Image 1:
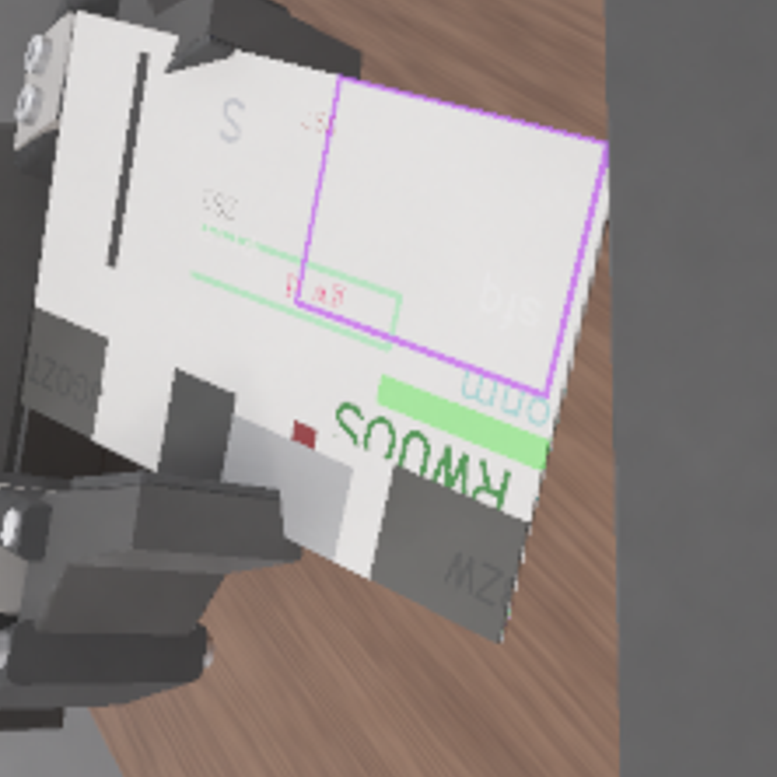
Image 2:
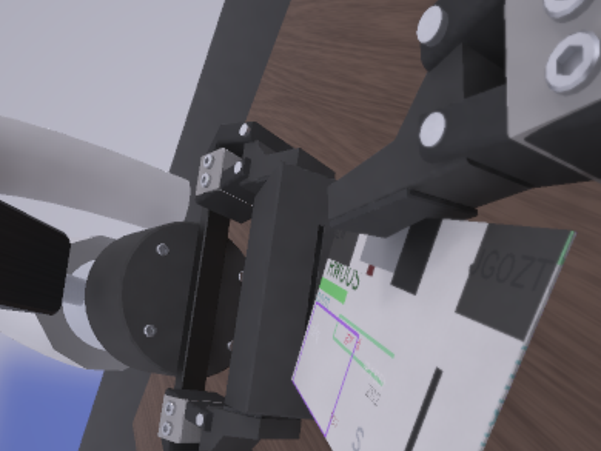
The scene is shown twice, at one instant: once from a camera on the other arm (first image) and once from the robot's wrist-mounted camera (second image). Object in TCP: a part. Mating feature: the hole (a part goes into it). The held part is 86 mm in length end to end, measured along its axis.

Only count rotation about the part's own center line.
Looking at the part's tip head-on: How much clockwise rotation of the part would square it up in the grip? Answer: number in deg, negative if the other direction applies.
14
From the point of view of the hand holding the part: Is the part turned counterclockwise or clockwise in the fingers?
clockwise
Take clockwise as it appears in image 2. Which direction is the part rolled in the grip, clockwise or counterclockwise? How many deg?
clockwise, 14 degrees
